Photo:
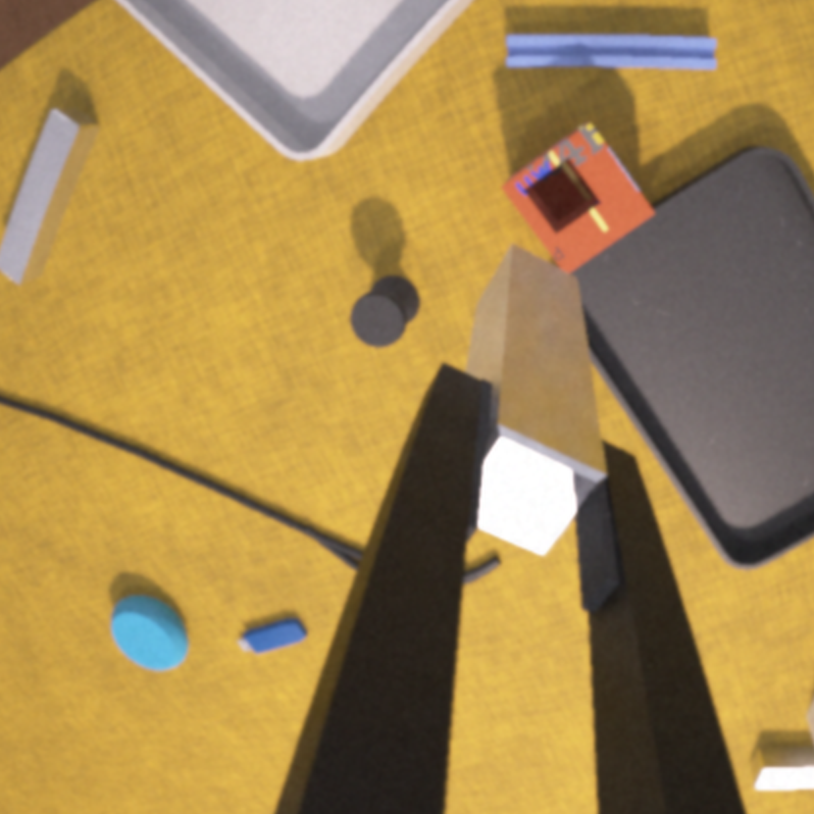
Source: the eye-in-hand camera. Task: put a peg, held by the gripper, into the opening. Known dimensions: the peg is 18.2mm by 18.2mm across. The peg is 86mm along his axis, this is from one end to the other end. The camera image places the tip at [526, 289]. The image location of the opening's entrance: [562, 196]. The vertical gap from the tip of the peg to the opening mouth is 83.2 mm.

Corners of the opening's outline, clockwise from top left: [523, 189], [568, 157], [601, 202], [556, 234]
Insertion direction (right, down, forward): [0.05, -0.31, 0.95]
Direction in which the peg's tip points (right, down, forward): [0.00, -0.43, 0.90]
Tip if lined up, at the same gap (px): [559, 235]
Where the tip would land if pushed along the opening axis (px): [539, 233]
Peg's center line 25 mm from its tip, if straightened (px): [520, 316]

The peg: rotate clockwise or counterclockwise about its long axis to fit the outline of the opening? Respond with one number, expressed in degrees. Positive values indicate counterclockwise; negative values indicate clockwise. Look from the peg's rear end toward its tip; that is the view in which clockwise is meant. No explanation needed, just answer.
-24

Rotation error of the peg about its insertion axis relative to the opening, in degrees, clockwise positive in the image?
-24

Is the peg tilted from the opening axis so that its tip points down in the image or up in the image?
Up

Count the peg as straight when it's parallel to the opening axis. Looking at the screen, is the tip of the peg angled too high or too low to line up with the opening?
Too high

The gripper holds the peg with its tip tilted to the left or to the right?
The tip is tilted to the left.

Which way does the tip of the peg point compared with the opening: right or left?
Left

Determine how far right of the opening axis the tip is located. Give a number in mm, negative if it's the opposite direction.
-7.9

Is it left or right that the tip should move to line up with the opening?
Right

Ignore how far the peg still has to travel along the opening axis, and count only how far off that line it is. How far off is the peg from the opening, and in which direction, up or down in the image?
13.6 mm down

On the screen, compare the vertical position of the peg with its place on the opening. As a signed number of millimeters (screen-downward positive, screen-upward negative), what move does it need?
-13.6 mm
